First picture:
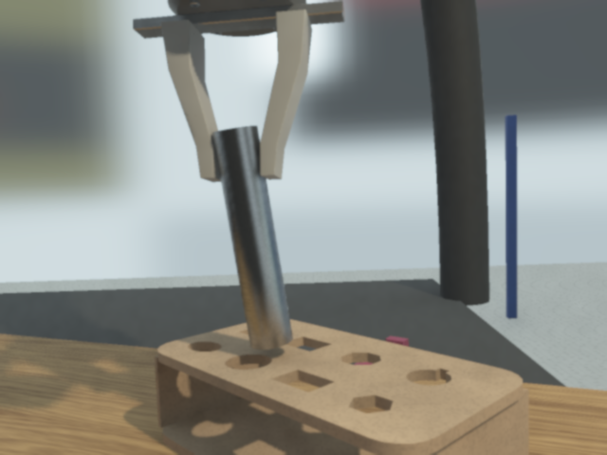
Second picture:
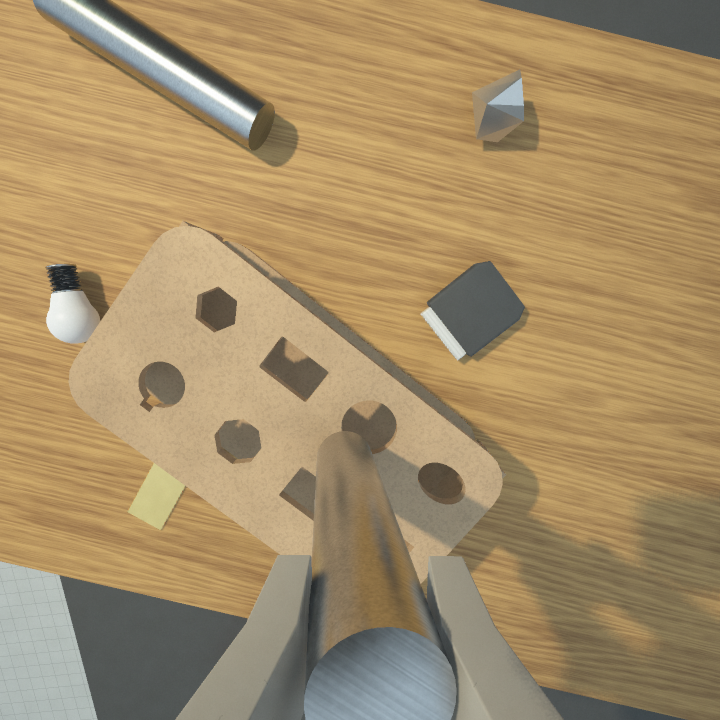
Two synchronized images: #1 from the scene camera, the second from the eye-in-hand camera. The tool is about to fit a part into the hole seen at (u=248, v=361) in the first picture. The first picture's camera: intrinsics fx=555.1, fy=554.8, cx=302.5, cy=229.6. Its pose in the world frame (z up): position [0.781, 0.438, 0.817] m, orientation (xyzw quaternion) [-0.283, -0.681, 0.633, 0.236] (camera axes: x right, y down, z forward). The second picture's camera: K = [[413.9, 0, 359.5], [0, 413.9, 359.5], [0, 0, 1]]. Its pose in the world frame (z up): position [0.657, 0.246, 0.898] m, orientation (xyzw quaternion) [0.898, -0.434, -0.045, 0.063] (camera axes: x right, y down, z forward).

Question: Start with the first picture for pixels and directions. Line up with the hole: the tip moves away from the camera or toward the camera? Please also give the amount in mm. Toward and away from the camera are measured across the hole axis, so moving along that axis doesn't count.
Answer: 8.2 mm toward

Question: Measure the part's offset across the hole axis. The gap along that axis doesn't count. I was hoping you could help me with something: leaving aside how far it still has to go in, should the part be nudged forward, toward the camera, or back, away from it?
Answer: forward

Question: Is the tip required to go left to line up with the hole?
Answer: Yes

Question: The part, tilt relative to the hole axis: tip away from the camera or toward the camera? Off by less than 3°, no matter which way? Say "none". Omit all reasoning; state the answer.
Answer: none

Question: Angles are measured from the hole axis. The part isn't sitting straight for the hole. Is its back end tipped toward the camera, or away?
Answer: Toward
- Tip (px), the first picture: (271, 341)
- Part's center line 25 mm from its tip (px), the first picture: (263, 296)
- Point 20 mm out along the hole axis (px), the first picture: (246, 323)
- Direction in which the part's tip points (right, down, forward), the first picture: [0.16, 0.98, 0.14]
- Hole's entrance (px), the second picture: (369, 427)
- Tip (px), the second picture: (344, 457)
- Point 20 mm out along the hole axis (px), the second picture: (368, 443)
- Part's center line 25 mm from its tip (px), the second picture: (347, 480)
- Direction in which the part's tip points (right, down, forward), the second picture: [-0.09, -0.09, 0.99]
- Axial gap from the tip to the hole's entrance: 7.6 mm
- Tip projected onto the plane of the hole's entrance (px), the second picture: (345, 451)
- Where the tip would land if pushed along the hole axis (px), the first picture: (272, 355)
